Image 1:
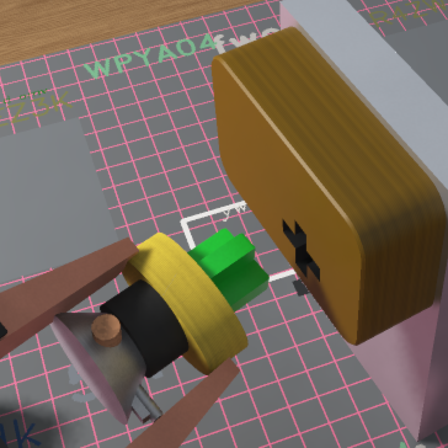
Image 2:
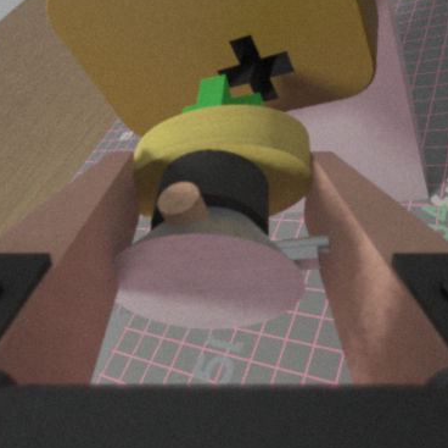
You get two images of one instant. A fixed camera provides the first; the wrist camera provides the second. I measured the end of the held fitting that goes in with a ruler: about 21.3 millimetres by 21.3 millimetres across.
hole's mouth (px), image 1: [300, 249]
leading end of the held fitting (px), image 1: [247, 257]
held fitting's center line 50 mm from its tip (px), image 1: [105, 355]
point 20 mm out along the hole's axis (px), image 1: [241, 278]
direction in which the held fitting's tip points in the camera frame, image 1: [0.75, -0.50, 0.43]
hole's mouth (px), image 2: [254, 71]
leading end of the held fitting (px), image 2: [224, 109]
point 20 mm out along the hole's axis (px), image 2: [239, 116]
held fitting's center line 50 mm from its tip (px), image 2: [205, 260]
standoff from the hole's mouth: 15 mm
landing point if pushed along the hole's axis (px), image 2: [236, 76]
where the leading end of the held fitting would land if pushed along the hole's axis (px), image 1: [290, 236]

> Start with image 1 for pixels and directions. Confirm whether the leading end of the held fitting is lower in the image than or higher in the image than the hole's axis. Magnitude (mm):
higher, 5 mm

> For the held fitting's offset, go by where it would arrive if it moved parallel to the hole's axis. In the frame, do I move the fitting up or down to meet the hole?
down

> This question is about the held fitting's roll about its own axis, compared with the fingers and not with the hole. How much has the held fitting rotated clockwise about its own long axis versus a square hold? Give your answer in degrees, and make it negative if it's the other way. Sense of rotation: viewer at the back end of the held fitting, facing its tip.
-16

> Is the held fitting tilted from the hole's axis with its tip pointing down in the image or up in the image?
up

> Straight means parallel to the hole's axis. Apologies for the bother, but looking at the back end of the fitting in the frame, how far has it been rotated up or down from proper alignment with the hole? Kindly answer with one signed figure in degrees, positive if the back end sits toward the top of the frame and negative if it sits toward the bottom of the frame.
-9°

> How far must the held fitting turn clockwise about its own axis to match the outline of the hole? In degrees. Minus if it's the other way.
-10

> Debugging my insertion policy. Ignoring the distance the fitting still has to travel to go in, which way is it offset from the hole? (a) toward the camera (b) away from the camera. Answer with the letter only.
b

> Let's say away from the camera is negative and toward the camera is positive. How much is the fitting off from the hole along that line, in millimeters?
-3 mm

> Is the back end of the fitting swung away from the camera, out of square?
No

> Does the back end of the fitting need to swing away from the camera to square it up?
Yes

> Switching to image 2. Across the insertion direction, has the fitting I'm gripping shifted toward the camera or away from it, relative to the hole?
It has shifted away from the camera.
